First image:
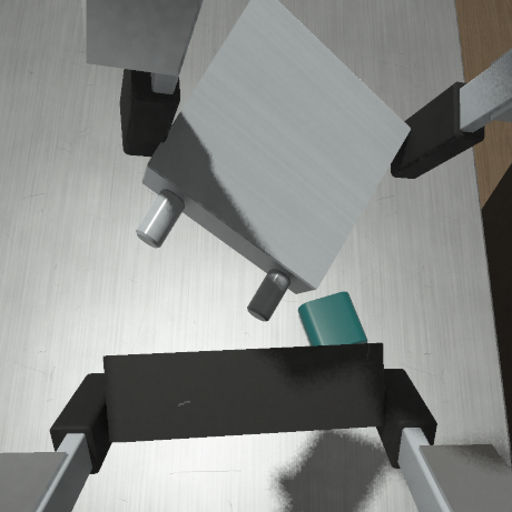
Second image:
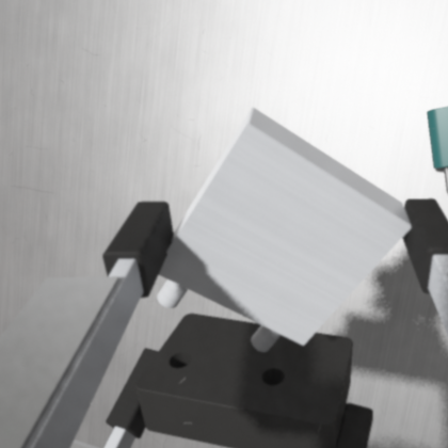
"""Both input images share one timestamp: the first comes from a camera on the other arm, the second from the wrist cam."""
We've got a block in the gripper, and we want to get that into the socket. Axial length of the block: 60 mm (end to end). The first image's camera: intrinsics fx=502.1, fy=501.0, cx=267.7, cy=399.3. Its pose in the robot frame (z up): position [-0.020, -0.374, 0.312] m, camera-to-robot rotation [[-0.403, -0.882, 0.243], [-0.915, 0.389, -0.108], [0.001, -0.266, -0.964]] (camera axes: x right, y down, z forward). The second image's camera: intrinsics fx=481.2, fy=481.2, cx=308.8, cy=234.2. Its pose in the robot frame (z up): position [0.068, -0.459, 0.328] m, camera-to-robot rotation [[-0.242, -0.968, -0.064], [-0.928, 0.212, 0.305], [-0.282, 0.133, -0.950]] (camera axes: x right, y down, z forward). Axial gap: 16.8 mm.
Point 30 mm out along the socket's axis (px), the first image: [210, 221]
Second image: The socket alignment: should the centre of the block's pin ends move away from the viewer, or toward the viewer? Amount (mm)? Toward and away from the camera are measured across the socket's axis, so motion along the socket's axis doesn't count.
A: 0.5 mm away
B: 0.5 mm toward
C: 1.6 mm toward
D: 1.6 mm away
C
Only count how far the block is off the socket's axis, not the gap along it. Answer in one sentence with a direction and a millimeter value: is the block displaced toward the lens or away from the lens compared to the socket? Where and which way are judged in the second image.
It is displaced 1.6 mm away from the lens.
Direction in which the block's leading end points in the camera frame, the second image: [-0.56, 0.71, 0.43]
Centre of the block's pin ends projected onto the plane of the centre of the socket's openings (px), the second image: [219, 365]
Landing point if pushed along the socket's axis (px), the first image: [208, 351]
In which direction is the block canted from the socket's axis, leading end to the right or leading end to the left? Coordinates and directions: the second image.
Left
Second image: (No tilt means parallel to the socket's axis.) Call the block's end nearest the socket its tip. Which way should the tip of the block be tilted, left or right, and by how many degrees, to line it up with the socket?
Right, 33 degrees
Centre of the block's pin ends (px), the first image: [204, 280]
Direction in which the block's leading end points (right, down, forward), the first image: [-0.50, 0.86, -0.08]
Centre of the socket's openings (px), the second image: [225, 368]
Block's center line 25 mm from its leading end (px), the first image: [257, 192]
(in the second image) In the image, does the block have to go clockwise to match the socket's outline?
Yes.
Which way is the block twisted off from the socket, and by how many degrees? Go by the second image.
Counterclockwise, 14°
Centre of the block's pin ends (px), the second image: [214, 323]
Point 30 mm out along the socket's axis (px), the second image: [216, 289]
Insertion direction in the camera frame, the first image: [0.05, 0.99, 0.09]
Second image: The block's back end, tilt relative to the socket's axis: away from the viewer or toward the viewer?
Toward
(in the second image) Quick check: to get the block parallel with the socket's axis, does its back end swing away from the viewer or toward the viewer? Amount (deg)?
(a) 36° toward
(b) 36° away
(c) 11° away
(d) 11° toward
c
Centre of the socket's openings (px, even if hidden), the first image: [217, 351]
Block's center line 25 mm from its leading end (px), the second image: [258, 265]
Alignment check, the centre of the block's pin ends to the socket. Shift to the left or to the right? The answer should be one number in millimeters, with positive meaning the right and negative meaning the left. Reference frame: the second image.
1.7
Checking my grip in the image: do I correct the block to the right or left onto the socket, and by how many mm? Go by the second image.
Right, 1.7 mm
